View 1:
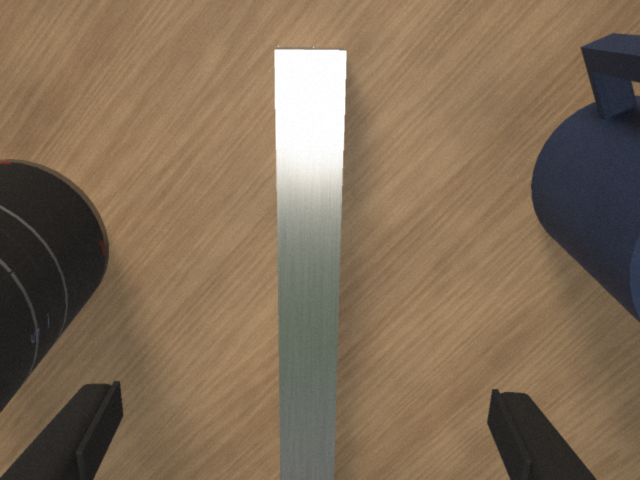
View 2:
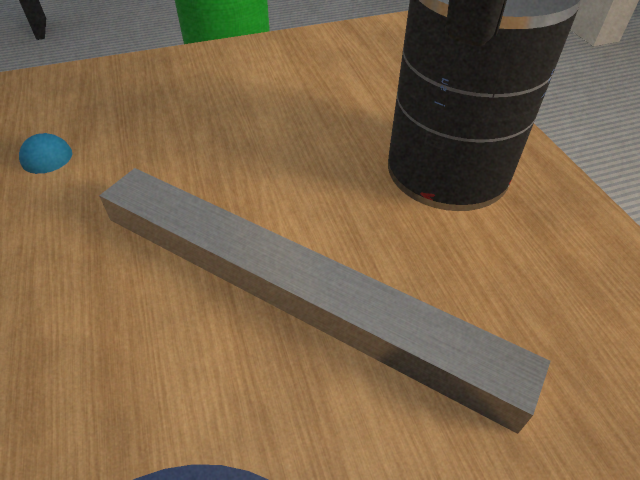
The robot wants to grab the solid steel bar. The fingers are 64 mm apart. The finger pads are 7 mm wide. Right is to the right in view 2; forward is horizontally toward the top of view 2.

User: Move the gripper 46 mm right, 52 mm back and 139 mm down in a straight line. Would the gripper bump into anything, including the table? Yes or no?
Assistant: No
